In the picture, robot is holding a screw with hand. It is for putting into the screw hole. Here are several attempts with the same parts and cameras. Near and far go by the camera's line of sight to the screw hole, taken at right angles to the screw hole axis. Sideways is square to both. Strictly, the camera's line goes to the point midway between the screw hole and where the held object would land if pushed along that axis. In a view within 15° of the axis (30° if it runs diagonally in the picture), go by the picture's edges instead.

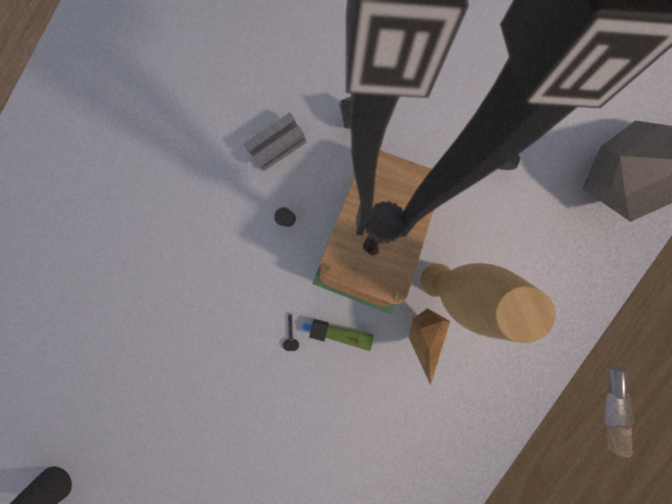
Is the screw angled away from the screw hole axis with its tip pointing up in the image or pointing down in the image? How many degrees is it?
1° up

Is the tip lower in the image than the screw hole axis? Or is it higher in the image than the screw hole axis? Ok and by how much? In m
0.0001 m higher

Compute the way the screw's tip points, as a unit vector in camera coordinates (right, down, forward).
[-0.03, 0.22, 0.98]

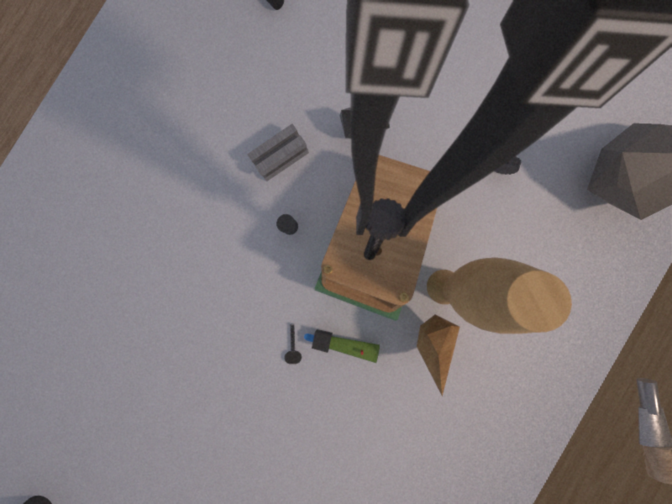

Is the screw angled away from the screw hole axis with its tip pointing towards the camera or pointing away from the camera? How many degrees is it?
1° towards

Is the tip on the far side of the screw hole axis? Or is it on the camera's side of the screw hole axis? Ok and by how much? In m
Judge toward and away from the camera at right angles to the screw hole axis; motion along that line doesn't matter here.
0.0057 m to the camera's side

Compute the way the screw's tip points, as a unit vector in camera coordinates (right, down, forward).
[-0.03, 0.35, 0.94]

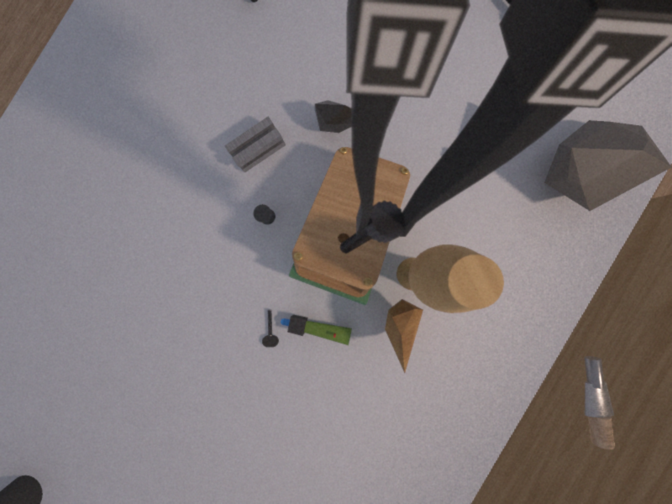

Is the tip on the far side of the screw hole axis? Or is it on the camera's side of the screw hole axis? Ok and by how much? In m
0.0115 m to the camera's side

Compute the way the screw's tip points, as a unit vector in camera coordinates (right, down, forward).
[-0.34, 0.24, 0.91]

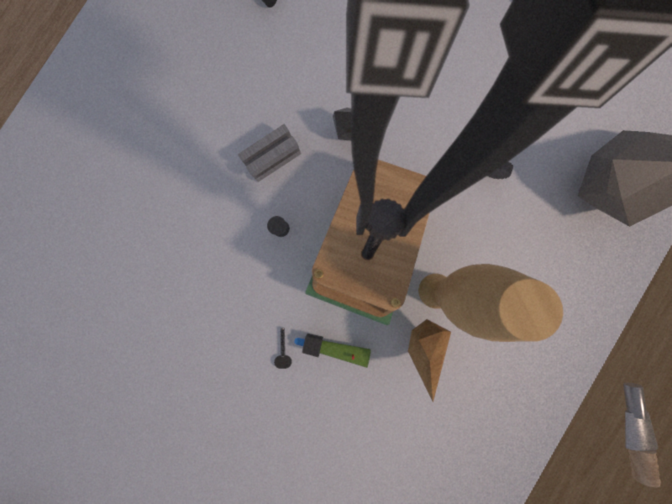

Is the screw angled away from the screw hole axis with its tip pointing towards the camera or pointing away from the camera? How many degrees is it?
0°

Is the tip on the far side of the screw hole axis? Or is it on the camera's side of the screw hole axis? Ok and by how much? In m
0.0000 m

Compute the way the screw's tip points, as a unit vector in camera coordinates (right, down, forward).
[-0.05, 0.34, 0.94]

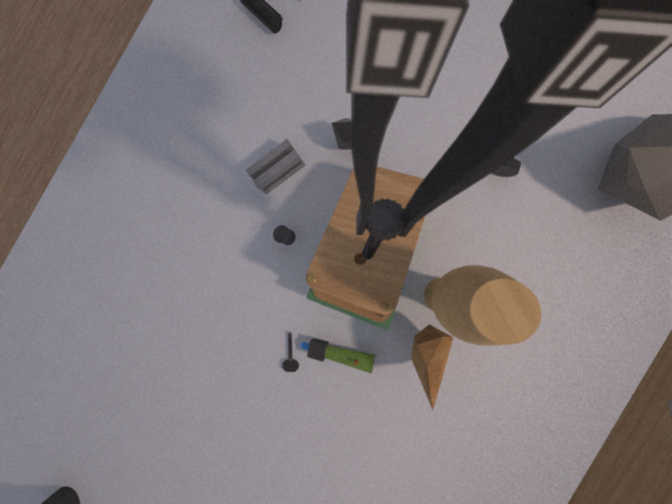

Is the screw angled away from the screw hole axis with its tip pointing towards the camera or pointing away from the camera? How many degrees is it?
1° away

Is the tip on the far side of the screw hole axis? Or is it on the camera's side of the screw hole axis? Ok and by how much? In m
0.0023 m to the far side

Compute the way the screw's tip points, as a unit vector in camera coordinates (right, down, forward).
[-0.05, 0.34, 0.94]

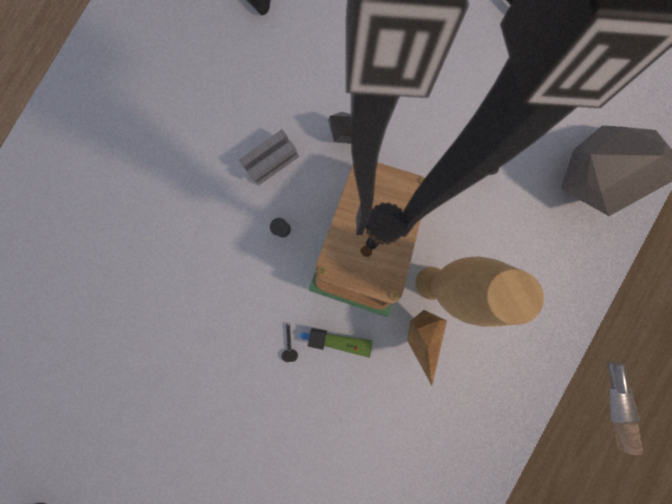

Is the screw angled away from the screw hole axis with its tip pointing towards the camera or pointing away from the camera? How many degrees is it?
10° away

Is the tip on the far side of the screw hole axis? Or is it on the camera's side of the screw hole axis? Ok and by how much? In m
0.0014 m to the far side

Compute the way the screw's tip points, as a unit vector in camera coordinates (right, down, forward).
[0.01, 0.16, 0.99]

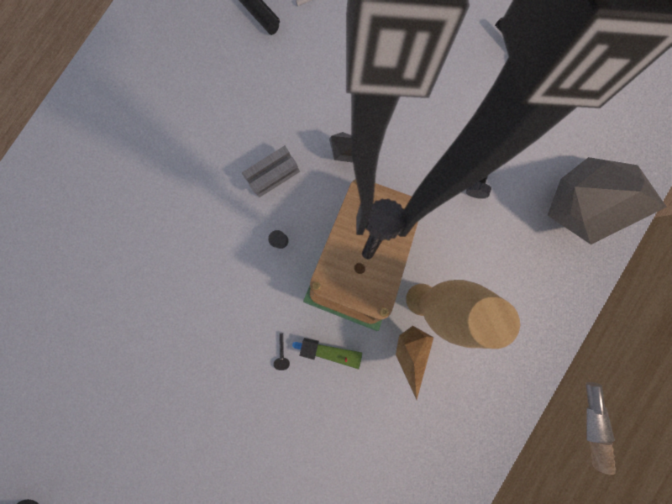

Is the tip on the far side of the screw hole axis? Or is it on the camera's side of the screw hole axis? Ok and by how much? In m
0.0025 m to the far side

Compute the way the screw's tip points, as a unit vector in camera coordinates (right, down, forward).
[-0.05, 0.34, 0.94]

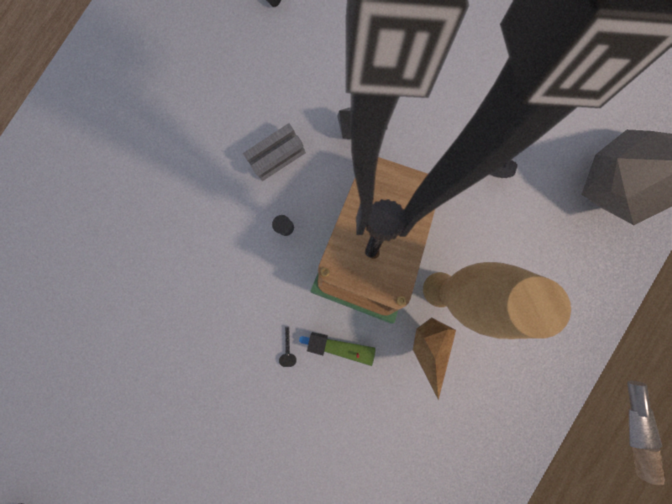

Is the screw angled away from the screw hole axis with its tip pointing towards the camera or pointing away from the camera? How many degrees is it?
3° away

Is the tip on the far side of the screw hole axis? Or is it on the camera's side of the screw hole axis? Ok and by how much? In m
0.0009 m to the camera's side

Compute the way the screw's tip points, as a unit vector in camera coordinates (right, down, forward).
[-0.01, 0.31, 0.95]
